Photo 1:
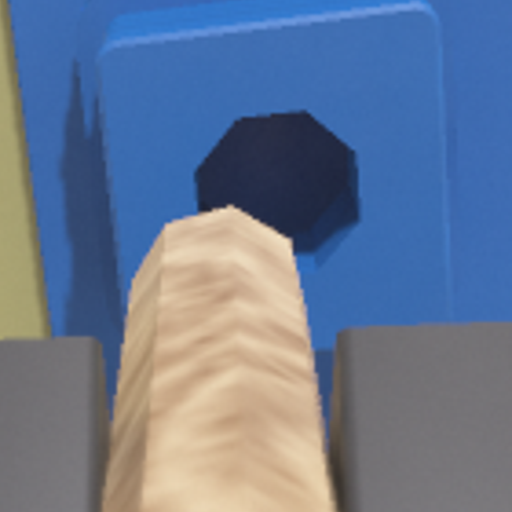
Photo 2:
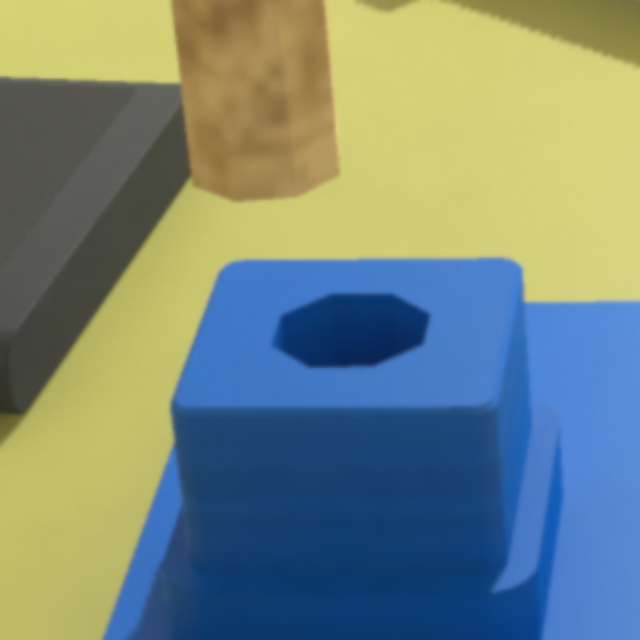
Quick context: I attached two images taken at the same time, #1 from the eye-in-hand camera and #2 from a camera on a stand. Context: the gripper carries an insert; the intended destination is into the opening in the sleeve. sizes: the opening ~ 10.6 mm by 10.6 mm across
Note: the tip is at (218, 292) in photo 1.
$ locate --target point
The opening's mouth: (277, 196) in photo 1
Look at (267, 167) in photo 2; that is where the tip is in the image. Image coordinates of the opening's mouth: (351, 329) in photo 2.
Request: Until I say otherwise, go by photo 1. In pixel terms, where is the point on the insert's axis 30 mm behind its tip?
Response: (220, 457)

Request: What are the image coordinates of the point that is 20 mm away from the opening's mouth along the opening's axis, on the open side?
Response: (288, 271)

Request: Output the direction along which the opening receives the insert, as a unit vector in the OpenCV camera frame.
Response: [0.08, -0.44, 0.90]

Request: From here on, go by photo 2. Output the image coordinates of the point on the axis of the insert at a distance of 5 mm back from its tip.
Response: (259, 98)

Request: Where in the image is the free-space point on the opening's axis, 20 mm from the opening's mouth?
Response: (326, 60)

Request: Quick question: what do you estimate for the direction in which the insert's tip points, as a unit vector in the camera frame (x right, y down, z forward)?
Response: [0.07, 0.85, 0.52]

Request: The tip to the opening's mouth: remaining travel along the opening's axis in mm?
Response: 14 mm

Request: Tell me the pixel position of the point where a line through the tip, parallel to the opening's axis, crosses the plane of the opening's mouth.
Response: (286, 347)

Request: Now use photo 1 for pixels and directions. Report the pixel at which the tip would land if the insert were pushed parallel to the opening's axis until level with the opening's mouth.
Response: (217, 240)

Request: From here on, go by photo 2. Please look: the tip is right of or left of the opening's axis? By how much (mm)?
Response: Left, 5 mm

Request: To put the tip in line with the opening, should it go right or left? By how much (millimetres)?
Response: Right, 5 mm

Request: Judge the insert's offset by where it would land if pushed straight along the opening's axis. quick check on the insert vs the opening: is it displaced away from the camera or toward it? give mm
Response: toward the camera, 2 mm

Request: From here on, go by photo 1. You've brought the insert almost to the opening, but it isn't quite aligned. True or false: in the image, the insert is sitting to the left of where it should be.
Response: True

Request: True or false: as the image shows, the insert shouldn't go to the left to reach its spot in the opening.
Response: True
